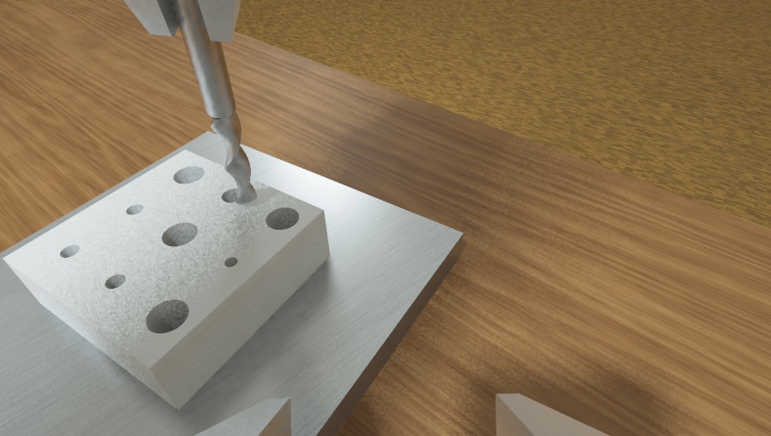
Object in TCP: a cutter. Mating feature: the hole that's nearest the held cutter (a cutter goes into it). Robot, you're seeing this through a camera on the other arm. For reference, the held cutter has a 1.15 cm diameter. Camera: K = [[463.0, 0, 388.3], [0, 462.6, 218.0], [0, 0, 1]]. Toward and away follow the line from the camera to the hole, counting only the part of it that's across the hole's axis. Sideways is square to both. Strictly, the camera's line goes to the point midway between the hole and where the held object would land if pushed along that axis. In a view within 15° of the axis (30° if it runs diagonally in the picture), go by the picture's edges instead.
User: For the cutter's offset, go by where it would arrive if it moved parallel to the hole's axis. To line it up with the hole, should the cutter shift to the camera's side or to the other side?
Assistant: the other side
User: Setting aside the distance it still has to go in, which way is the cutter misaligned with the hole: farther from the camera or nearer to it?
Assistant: Nearer
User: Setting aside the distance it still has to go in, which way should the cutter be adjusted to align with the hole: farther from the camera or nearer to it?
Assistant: Farther
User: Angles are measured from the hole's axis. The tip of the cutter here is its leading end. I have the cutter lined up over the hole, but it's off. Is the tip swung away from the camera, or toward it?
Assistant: Away from the camera.
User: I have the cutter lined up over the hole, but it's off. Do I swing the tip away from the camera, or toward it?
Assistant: Toward the camera.
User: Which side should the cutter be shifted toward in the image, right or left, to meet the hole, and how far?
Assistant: Left, 5.9 mm
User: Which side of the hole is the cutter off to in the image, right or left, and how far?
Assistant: Right, 5.9 mm
